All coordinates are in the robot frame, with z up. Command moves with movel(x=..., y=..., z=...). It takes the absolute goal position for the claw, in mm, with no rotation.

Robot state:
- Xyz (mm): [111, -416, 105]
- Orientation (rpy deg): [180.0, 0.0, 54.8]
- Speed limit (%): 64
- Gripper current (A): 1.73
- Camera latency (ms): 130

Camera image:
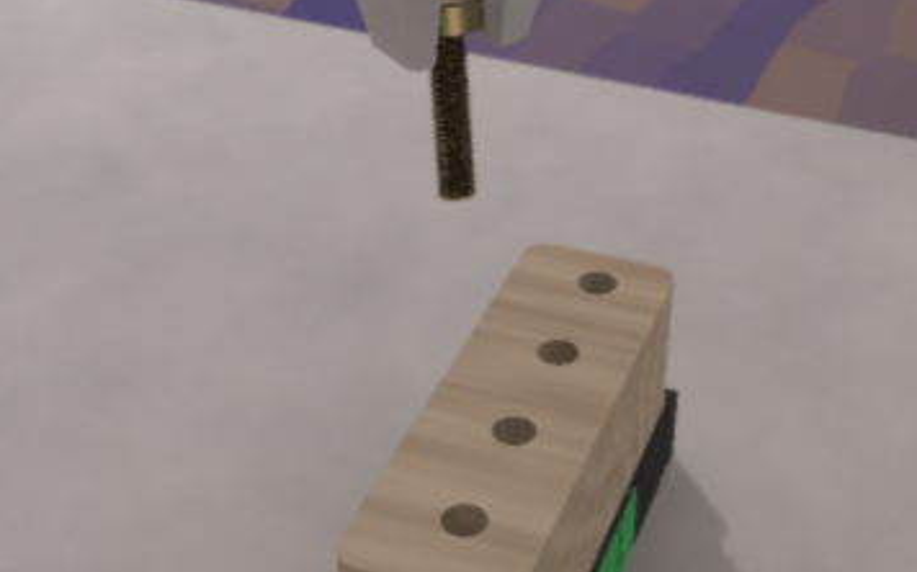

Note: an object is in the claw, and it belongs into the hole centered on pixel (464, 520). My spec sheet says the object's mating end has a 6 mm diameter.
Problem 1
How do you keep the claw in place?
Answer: movel(x=111, y=-416, z=105)
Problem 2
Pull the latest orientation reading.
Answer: [180.0, 0.0, 54.8]
